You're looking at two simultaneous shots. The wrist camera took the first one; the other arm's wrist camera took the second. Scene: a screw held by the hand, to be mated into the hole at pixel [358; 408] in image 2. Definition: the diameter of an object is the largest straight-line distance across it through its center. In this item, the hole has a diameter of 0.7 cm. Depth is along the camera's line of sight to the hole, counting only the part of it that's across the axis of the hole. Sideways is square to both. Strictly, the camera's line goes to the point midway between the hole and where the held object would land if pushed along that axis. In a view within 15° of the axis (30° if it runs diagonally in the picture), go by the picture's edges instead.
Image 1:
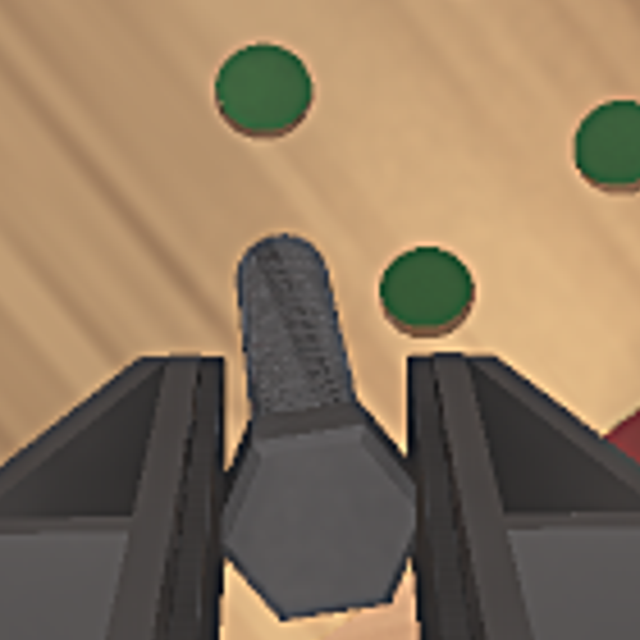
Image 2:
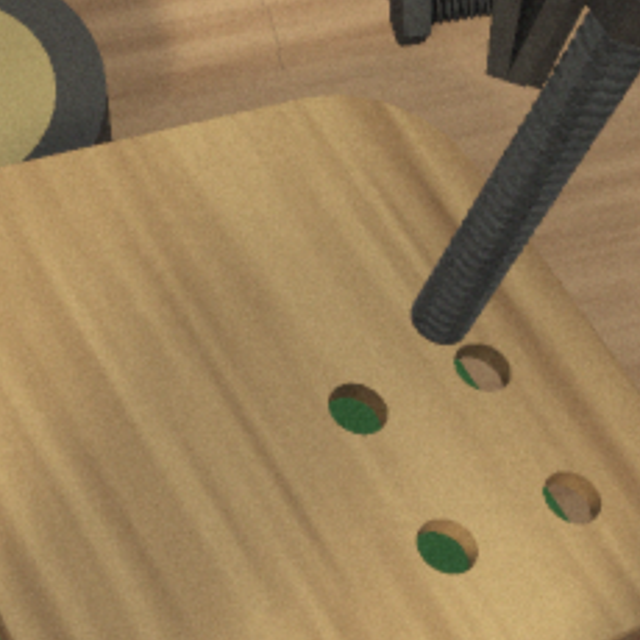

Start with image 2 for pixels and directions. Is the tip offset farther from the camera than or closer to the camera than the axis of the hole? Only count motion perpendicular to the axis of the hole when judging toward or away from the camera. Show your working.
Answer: Image 2: tip at (437, 322), hole at (358, 408)
Image 1: tip at (282, 277), hole at (263, 92)
Let g be the gap along the axis, d the offset away from image 2's camera, and s the offset to the right in image 2
s ≈ 3.2 mm
In image 2 it looks 10.5 mm out along the axis: 0.66 g + 0.75 d - 0.01 s = 10.5
In image 1 it looks 11.5 mm out along the axis: 0.23 g - 0.96 d + 0.18 s = 11.5
Solving: g = 22.7 mm, d = -5.9 mm
So: closer
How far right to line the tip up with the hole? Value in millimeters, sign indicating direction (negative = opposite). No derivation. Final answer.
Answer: -3.2
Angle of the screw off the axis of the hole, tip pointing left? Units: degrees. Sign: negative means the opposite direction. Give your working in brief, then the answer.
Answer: Tip at (437, 322)
30 mm back along its center line: (593, 75)
If it were straight, that would be at (572, 68)
The difference has a component of 21.9 px right
At about 12.98 px/mm, that's 21.9 / 12.98 = 1.7 mm
Its tail end leans asin(1.7 / 30) = 3° that way, so its tip points left
So: +3
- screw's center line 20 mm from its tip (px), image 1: (299, 383)
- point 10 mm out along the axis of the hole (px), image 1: (261, 125)
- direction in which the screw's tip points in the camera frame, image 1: [-0.06, -0.24, 0.97]
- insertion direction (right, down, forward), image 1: [0.00, -0.24, 0.97]
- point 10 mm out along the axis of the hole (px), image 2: (386, 351)
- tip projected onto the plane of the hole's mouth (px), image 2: (364, 460)
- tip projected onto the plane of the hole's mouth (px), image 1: (285, 183)
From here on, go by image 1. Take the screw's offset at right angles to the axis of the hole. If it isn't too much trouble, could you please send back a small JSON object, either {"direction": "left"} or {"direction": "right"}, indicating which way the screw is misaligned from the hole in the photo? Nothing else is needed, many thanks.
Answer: {"direction": "right"}
